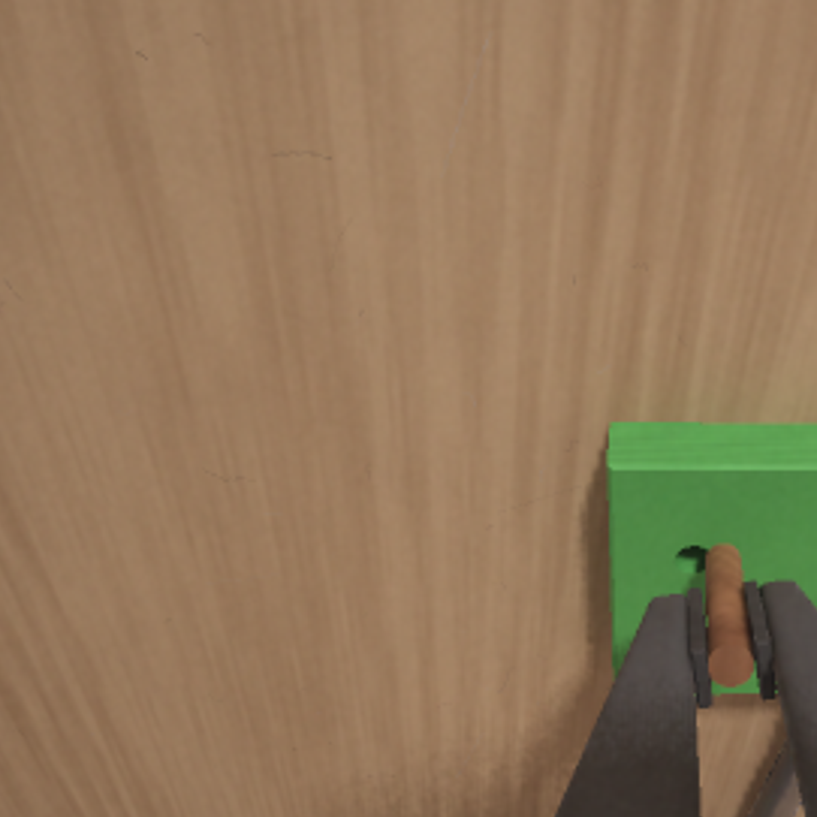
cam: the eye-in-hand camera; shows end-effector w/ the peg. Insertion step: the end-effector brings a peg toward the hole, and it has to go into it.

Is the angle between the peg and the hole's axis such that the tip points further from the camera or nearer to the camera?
Further

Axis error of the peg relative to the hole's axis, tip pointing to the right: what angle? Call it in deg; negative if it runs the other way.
1

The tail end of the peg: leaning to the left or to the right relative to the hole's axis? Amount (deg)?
1° left

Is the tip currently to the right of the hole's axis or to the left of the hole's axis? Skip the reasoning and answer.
Right

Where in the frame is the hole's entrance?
x=693, y=559

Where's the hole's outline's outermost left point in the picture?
x=674, y=561

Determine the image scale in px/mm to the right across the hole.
4.8

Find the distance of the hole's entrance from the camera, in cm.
16.7 cm

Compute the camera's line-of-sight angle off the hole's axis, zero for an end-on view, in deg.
45

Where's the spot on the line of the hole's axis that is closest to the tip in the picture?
x=693, y=565

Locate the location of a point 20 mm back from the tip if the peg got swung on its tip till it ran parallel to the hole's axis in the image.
x=731, y=638

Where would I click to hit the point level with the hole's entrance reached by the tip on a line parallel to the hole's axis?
x=722, y=554
